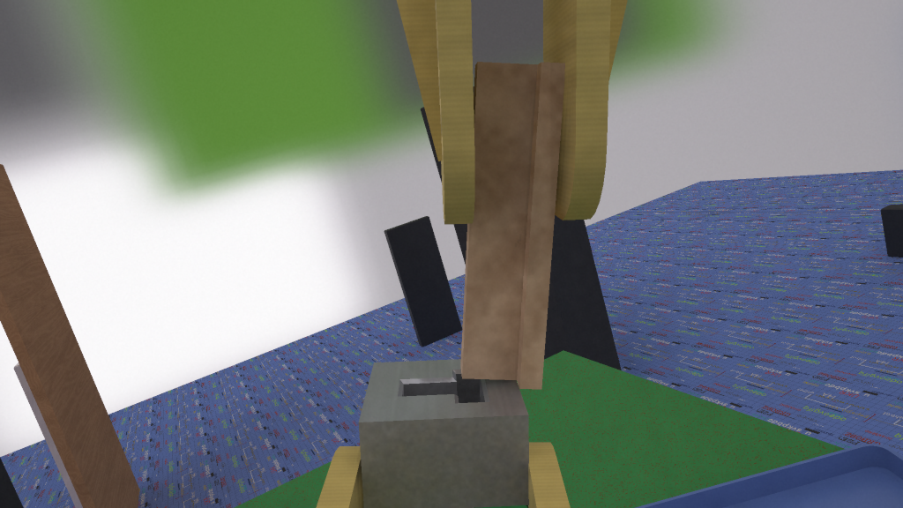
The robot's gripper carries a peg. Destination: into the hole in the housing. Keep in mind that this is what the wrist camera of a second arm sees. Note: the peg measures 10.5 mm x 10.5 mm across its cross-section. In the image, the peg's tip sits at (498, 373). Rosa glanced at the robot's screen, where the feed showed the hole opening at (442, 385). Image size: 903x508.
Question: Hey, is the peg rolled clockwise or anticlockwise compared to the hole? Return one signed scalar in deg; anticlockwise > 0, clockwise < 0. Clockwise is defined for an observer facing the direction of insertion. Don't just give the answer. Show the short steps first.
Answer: Across its tip, its midline runs from (461, 372) to (535, 374)
Matched to the hole, that would run from (461, 372) to (535, 374)
So it's rolled about 0°
So: 0
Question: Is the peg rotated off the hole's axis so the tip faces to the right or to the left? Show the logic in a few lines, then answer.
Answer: Tip at (498, 373)
30 mm back along its center line: (511, 158)
If it were straight, that would be at (494, 158)
The difference has a component of 17.2 px to the right
At about 7.57 px/mm, that's 17.2 / 7.57 = 2.3 mm
Its back end leans asin(2.3 / 30) = 4° that way, so its tip points to the left
So: Left
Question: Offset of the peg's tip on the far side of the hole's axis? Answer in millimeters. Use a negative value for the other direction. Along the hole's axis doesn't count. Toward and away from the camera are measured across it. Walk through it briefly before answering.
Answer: Tip at (498, 373), hole at (442, 385)
Gap along the axis ≈ 0.6 mm
Pushed straight in, it lands at (498, 377)
Its miss has a component of 7.1 px further from the camera
Scale that way ≈ 2.74 px/mm
Offset = 7.1 / 2.74 = 2.6 mm
So: 2.6
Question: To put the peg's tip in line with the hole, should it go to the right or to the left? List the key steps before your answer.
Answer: Tip at (498, 373), hole at (442, 385)
Gap along the axis ≈ 0.6 mm
Pushed straight in, it lands at (498, 377)
Its miss has a component of 56.4 px to the right
Scale that way ≈ 7.18 px/mm
Offset = 56.4 / 7.18 = 7.9 mm
So: Left
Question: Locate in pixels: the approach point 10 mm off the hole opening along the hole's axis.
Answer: (439, 315)
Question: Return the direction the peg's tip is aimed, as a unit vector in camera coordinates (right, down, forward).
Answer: [-0.04, 0.98, 0.19]
